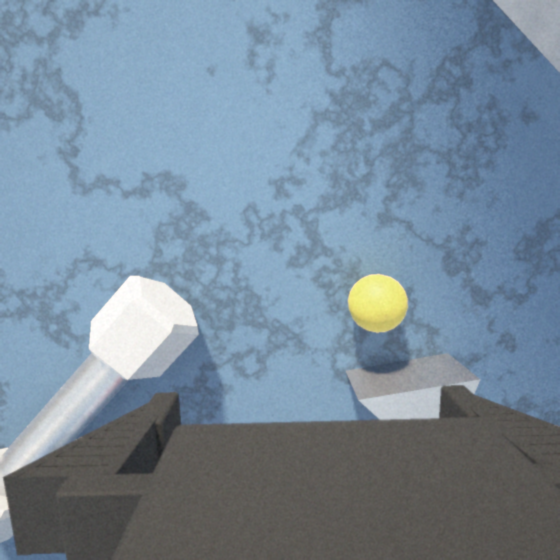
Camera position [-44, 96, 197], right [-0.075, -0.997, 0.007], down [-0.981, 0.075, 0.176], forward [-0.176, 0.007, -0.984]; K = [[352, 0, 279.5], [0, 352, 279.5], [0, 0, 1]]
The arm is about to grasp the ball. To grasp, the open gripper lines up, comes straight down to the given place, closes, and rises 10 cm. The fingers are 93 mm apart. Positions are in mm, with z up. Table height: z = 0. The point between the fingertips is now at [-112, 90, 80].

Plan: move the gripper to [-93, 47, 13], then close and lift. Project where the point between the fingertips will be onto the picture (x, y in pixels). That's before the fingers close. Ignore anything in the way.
[375, 302]

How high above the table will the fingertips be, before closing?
13 mm

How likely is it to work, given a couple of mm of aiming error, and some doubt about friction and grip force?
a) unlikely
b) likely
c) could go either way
b
